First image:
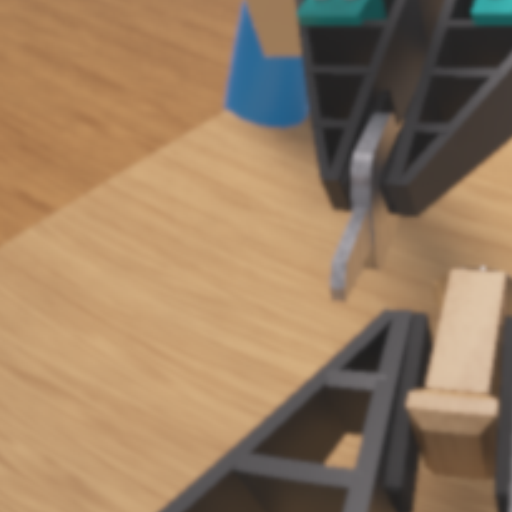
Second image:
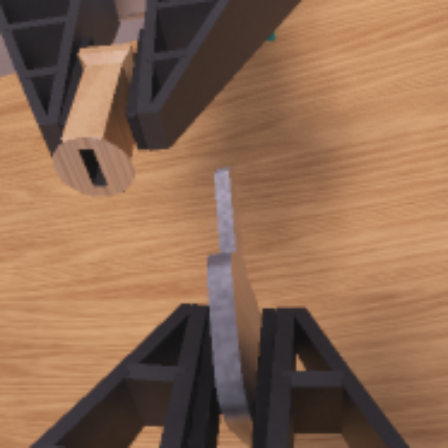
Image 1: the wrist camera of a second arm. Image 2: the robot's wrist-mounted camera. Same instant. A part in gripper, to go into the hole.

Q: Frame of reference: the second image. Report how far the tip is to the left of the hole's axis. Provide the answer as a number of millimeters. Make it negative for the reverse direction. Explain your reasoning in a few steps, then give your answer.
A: Tip at (225, 171), hole at (93, 168)
Gap along the axis ≈ 0.5 mm
Pushed straight in, it lands at (226, 169)
Its miss has a component of 131.8 px to the right
Scale that way ≈ 5.73 px/mm
Offset = 131.8 / 5.73 = 23.0 mm
=> -23.0

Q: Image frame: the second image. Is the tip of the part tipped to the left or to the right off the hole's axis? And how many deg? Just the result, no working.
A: Left, 7°

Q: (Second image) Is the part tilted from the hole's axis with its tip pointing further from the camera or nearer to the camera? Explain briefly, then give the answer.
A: Tip at (225, 171)
30 mm back along its center line: (240, 334)
If it were straight, that would be at (219, 320)
The difference has a component of 15.7 px further from the camera
At about 3.55 px/mm, that's 15.7 / 3.55 = 4.4 mm
Its rear end leans asin(4.4 / 30) = 8° that way, so its tip points nearer to the camera
=> Nearer
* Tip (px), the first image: (337, 294)
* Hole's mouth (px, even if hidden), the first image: (481, 299)
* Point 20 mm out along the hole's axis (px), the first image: (497, 211)
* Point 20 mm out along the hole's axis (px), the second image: (72, 258)
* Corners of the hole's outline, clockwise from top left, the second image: (78, 149), (93, 148), (108, 185), (93, 186)
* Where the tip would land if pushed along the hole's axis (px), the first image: (337, 297)

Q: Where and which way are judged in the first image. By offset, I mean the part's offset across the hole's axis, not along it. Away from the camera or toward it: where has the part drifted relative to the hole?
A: Away from it
